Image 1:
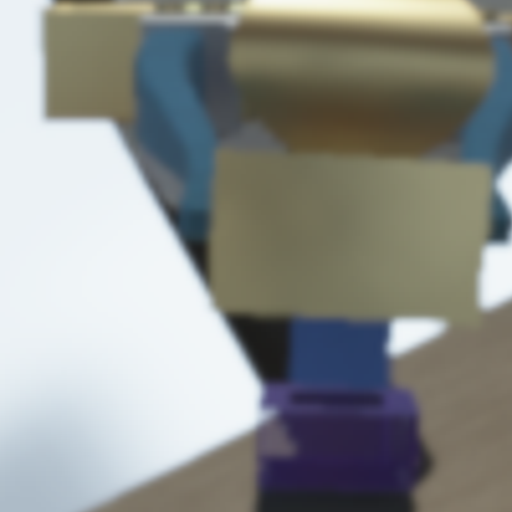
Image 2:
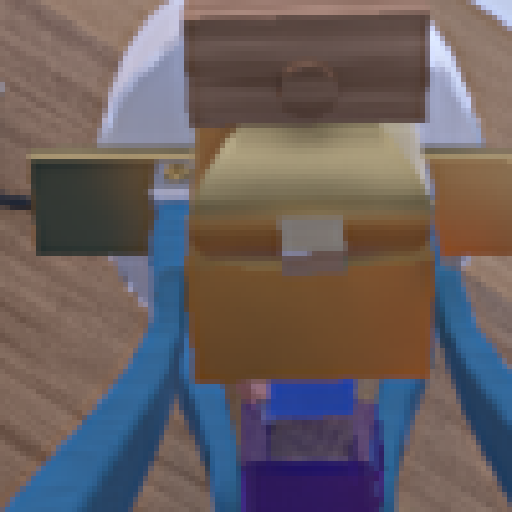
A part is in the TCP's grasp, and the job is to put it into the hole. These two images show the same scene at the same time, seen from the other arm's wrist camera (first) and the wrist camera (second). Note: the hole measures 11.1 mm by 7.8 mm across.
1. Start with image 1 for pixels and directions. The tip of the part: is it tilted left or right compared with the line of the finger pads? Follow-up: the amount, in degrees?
left, 2 degrees
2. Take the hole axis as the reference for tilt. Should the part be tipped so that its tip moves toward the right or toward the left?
Its tip should move toward the right.
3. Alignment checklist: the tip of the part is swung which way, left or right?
left
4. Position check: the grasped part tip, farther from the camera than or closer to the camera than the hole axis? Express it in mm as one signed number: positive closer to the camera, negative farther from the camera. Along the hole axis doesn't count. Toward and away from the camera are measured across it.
5
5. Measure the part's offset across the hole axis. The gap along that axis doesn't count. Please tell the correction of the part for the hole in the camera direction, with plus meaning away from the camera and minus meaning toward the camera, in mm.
+5 mm
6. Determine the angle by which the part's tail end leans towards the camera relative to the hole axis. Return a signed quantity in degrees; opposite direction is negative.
-3
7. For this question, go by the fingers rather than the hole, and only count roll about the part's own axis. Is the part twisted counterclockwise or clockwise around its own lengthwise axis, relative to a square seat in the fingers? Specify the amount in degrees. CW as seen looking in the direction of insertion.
0 degrees
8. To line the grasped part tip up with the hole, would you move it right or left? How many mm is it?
0 mm
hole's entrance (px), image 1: (336, 398)
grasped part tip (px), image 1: (338, 382)
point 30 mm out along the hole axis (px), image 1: (343, 133)
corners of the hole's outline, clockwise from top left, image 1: (288, 390), (383, 393), (387, 407), (288, 404)
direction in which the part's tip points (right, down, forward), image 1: [-0.05, 0.96, 0.27]
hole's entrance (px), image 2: (311, 437)
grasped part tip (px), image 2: (311, 398)
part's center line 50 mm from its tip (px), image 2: (305, 44)
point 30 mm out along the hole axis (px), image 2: (316, 233)
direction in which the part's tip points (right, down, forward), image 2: [0.05, 0.81, 0.59]
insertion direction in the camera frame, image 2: [0.02, 0.83, 0.55]
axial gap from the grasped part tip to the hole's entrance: 3 mm
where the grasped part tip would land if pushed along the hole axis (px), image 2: (310, 415)
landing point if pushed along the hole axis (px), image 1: (337, 407)
